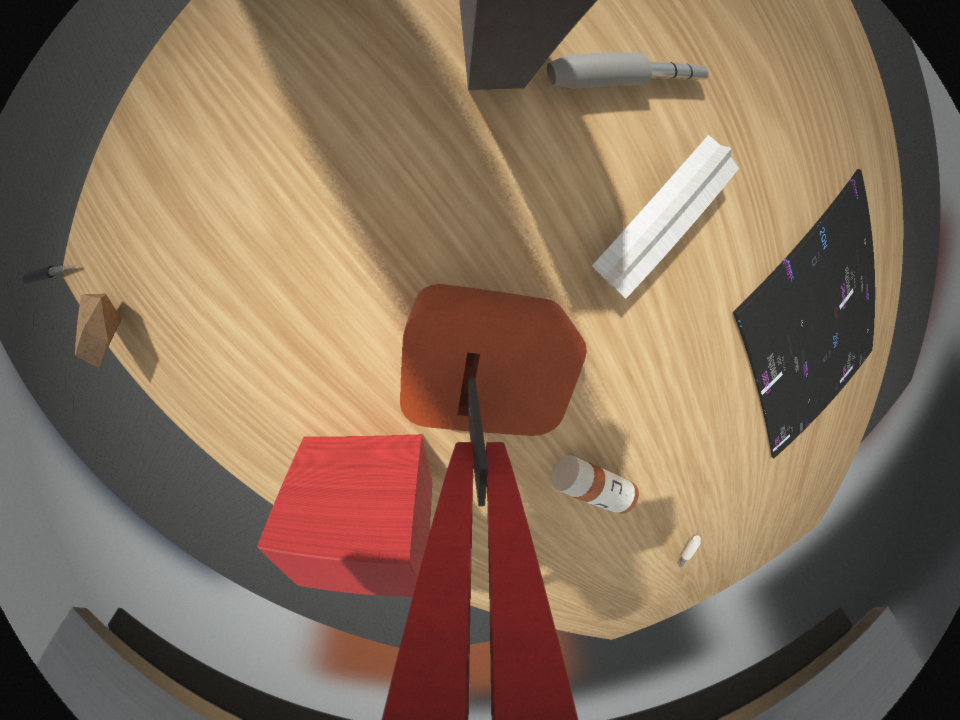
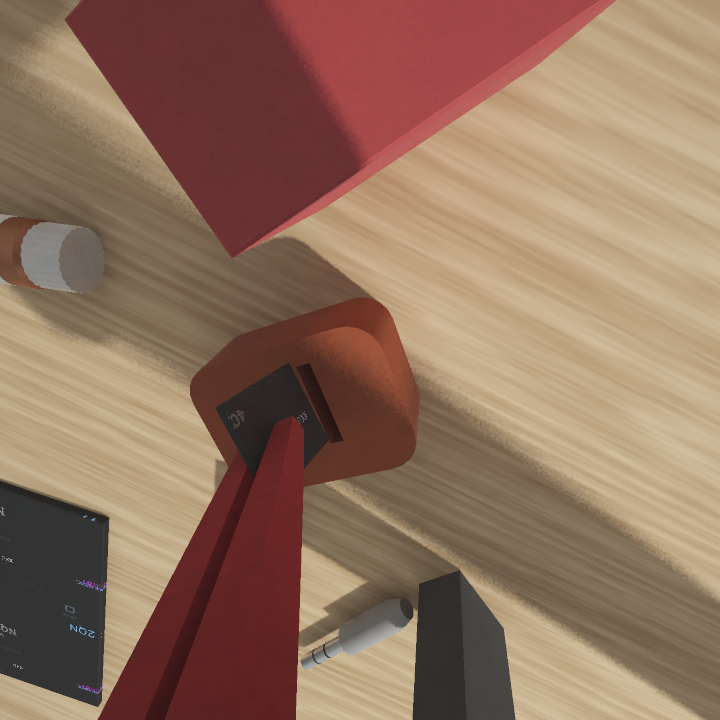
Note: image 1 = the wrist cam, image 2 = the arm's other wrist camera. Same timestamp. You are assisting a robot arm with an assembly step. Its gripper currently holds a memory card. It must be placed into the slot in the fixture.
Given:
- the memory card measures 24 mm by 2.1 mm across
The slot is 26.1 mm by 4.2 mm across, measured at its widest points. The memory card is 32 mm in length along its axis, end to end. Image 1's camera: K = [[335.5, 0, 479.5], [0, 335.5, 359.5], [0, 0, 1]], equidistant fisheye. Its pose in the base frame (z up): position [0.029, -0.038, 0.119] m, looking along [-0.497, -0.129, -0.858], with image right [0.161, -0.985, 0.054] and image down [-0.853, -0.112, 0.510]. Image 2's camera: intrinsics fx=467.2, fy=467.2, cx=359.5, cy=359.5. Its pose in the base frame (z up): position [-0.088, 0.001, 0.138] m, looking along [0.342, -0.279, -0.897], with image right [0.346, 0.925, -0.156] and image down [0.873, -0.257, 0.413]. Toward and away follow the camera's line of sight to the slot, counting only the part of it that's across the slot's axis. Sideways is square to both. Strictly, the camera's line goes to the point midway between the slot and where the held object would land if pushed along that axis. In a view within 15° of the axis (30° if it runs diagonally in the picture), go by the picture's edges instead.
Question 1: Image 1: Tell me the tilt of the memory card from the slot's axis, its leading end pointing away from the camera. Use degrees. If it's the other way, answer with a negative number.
-11
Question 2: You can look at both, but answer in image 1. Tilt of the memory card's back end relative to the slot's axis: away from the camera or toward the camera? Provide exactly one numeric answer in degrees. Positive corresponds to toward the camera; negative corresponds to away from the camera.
-11
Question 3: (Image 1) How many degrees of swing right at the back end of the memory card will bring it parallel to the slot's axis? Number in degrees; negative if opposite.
-3
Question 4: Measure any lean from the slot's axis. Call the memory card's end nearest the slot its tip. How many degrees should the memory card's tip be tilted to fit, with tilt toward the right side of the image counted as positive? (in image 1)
3°
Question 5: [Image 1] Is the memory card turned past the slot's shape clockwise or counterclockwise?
counterclockwise
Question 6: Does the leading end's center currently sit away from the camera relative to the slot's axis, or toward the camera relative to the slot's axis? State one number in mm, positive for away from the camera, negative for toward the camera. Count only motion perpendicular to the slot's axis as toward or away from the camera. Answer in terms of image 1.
4
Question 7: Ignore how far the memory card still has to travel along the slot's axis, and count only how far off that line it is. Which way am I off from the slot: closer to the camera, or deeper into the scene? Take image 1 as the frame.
Deeper into the scene.
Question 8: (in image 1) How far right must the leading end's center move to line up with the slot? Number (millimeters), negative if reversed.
-1
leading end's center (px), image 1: (471, 403)
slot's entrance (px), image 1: (467, 386)
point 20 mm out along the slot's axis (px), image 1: (469, 426)
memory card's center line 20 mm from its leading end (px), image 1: (478, 454)
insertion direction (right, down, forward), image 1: [-0.05, -0.51, 0.86]
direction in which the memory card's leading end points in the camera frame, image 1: [-0.11, -0.67, 0.74]
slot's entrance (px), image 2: (320, 404)
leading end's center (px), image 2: (306, 402)
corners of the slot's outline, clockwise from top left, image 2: (296, 366), (309, 363), (343, 440), (330, 443)
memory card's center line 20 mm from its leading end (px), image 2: (271, 432)
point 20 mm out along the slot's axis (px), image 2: (301, 445)
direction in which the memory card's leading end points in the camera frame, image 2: [0.30, -0.27, 0.92]
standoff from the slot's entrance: 4 mm
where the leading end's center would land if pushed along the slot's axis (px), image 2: (310, 395)
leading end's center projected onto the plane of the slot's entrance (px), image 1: (471, 395)
